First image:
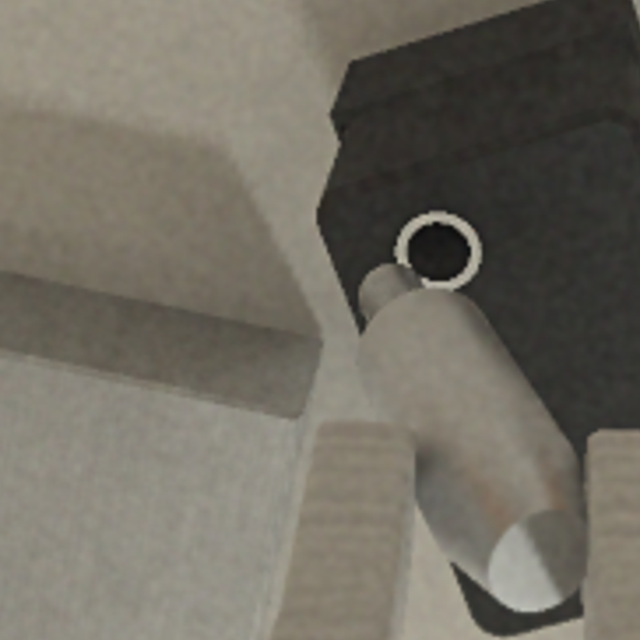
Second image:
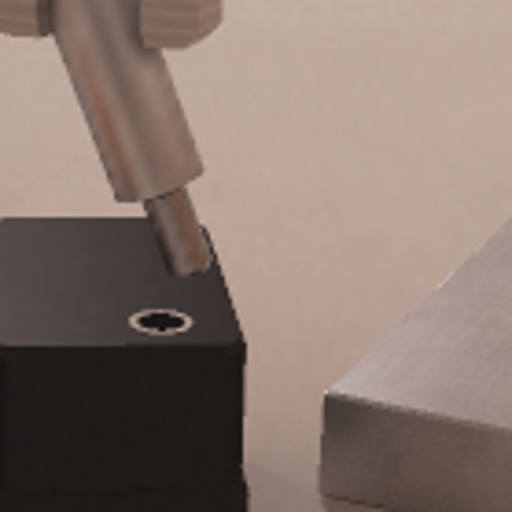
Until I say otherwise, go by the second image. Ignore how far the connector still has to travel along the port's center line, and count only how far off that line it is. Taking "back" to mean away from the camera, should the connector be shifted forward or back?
back
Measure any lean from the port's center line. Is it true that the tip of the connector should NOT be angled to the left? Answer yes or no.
no
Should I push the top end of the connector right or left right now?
Right
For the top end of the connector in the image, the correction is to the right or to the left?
right
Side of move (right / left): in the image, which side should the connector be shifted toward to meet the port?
Left
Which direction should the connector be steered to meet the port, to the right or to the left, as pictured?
It should be steered to the left.
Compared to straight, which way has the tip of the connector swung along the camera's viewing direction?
Toward the camera
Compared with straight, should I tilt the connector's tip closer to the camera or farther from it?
Farther from the camera.
